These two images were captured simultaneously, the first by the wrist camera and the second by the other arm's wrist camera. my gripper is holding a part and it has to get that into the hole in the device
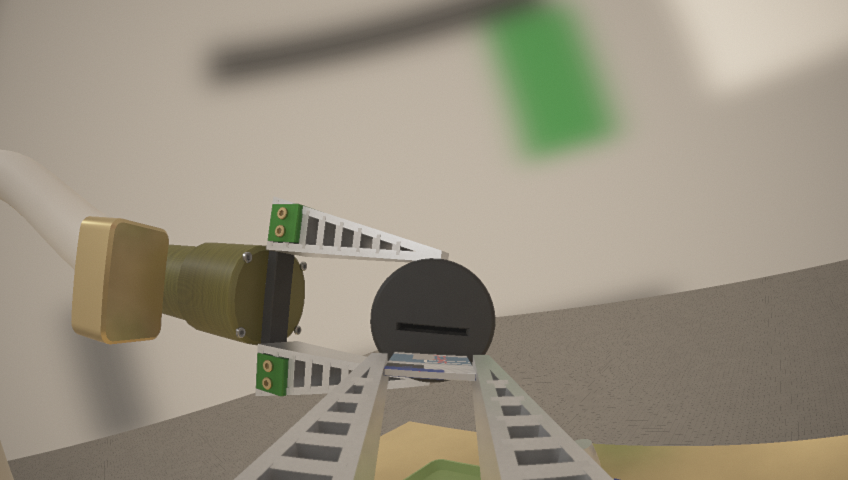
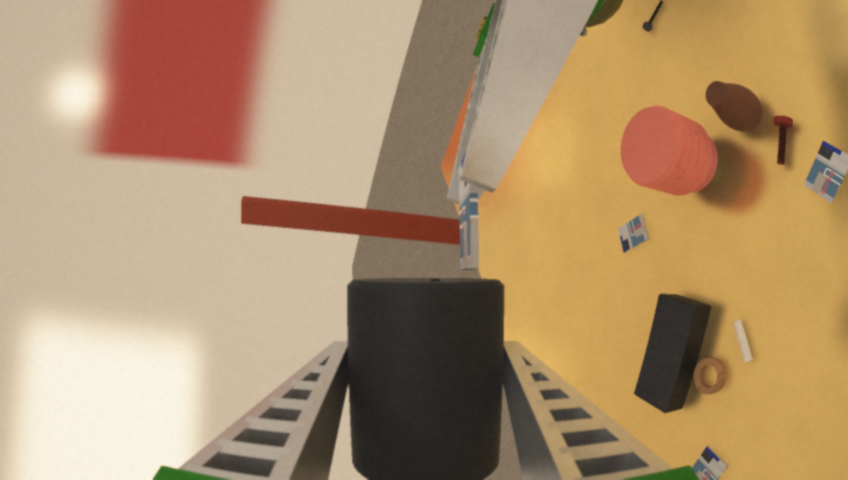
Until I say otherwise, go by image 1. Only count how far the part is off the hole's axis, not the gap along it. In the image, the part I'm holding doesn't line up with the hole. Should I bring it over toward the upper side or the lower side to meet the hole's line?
upper
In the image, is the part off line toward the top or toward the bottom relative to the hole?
Toward the bottom
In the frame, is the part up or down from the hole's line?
It's down from the line in the frame.
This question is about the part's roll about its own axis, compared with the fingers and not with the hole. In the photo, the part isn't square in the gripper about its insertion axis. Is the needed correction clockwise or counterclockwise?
Counterclockwise
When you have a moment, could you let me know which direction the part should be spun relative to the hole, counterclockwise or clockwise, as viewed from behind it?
Clockwise
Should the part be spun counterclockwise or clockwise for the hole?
Clockwise
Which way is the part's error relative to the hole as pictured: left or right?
Left
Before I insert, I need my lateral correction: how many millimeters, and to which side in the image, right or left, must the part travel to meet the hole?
0.7 mm, right
